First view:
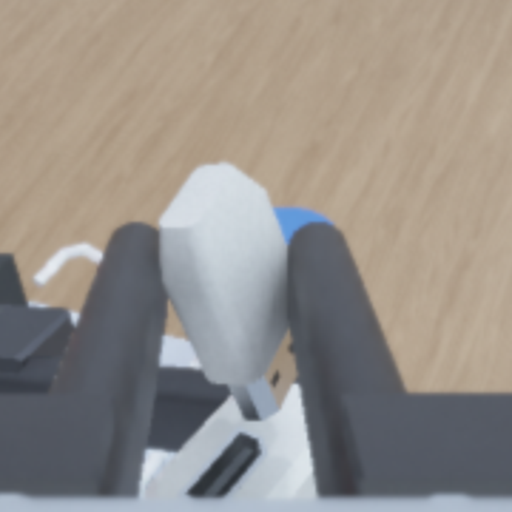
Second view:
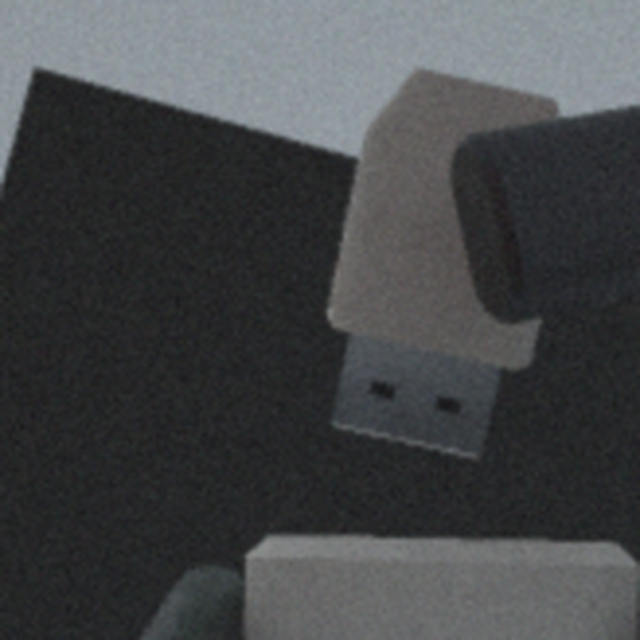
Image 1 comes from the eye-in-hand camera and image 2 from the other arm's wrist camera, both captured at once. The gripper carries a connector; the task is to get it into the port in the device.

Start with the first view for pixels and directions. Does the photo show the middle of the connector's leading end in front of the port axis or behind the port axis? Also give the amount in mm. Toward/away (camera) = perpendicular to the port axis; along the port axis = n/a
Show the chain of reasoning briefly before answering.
The first view: tip at (278, 384), port at (228, 468)
The second view: tip at (406, 437), port at (497, 541)
Let g be the gap along the axis, d the offset away from the first view's camera, and s the offset to the right in the first view
s ≈ 6.5 mm
In the first view it looks 11.2 mm out along the axis: 0.73 g + 0.68 d - 0.02 s = 11.2
In the second view it looks 9.5 mm out along the axis: 1.0 g + 0.01 d - 0.01 s = 9.5
Solving: g = 9.5 mm, d = 6.5 mm
=> 6.5 mm behind

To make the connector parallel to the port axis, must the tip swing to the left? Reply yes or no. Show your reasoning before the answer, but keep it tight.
Tip at (278, 384)
30 mm back along its center line: (203, 210)
If it were straight, that would be at (286, 191)
The difference has a component of 81.9 px to the left
At about 8.13 px/mm, that's 81.9 / 8.13 = 10.1 mm
Its back end leans asin(10.1 / 30) = 20° that way, so its tip points to the right
=> yes

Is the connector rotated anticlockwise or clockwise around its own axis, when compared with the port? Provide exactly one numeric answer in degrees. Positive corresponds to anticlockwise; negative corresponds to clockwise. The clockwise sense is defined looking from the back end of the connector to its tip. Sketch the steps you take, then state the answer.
Across its tip, its midline runs from (264, 383) to (293, 385)
Matched to the port, that would run from (265, 381) to (292, 386)
So it's rolled about 6° anticlockwise
=> +6

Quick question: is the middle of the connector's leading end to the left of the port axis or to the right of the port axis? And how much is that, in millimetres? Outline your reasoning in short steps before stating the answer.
Tip at (278, 384), port at (228, 468)
Gap along the axis ≈ 9.5 mm
Pushed straight in, it lands at (276, 438)
Its miss has a component of 47.6 px to the right
Scale that way ≈ 7.28 px/mm
Offset = 47.6 / 7.28 = 6.5 mm
=> 6.5 mm right

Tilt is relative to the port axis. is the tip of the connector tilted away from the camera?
yes
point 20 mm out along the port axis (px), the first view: (229, 349)
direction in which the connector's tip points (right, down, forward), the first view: [0.34, 0.80, 0.49]
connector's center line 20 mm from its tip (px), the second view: (454, 224)
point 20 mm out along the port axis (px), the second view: (501, 321)
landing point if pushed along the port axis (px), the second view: (404, 539)

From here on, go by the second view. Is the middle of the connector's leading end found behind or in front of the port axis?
behind
